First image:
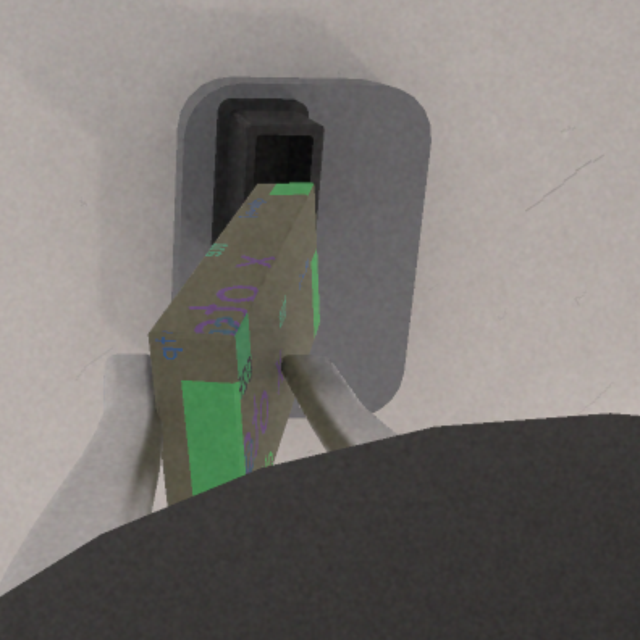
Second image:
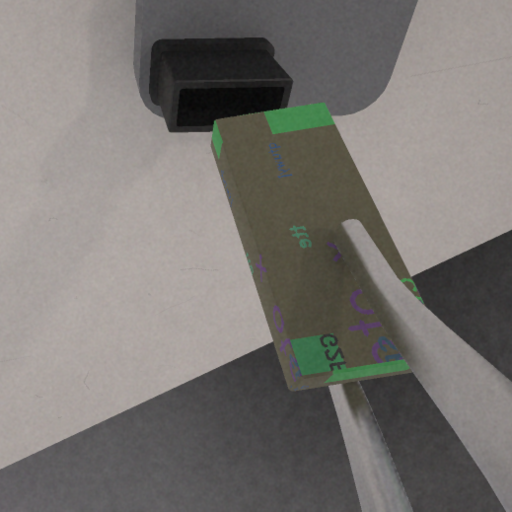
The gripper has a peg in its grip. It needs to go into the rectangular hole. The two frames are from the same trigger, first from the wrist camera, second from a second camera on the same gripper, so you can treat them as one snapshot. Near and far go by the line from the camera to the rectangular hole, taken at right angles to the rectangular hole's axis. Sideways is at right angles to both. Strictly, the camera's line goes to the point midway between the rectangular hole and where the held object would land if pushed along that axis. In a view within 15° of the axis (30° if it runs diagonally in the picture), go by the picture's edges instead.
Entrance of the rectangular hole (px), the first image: [280, 206]
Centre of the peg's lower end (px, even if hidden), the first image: [289, 254]
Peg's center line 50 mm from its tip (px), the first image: [226, 383]
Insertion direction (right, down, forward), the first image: [-0.03, -0.28, 0.96]
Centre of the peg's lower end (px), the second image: [265, 123]
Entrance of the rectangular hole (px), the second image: [229, 107]
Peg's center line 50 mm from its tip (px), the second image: [339, 306]
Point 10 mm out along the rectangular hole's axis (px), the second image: [239, 123]
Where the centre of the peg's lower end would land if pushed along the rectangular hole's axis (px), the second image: [253, 106]
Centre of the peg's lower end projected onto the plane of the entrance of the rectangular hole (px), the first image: [278, 239]
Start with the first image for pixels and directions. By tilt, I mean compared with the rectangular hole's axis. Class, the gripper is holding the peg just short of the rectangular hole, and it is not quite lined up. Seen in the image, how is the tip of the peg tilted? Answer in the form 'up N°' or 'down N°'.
up 5°
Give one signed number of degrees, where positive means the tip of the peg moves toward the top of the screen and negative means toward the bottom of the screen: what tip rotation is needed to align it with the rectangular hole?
-5
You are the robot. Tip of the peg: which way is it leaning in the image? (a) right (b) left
a
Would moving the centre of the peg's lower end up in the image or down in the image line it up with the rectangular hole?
Up
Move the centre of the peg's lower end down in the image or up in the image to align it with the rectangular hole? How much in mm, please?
Up, 6.5 mm
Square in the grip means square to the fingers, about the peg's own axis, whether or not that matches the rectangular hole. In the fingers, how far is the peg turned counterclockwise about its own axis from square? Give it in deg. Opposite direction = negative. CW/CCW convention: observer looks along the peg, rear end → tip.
+8
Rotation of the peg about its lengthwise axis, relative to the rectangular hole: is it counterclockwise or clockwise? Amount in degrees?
Counterclockwise, 7°
